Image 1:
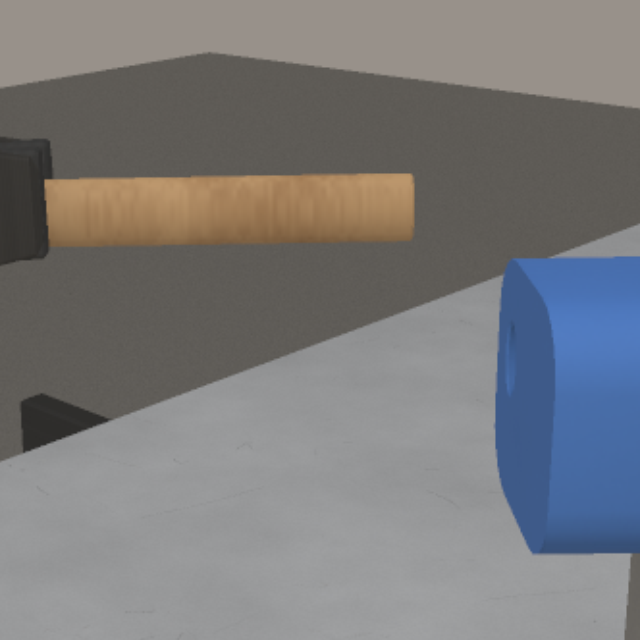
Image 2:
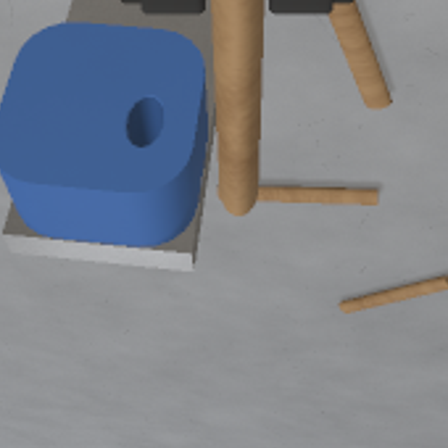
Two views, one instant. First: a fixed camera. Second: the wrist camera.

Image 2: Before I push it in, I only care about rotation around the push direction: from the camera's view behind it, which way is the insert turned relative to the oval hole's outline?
Counterclockwise
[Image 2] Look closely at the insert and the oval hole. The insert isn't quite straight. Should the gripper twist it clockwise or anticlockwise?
clockwise
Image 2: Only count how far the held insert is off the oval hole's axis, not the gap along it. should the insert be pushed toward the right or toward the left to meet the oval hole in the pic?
toward the left
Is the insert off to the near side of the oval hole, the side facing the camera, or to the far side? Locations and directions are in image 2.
near
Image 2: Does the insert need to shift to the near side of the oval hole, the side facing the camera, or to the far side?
far
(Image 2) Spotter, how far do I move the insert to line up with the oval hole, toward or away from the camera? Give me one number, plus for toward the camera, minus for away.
-22.7 mm
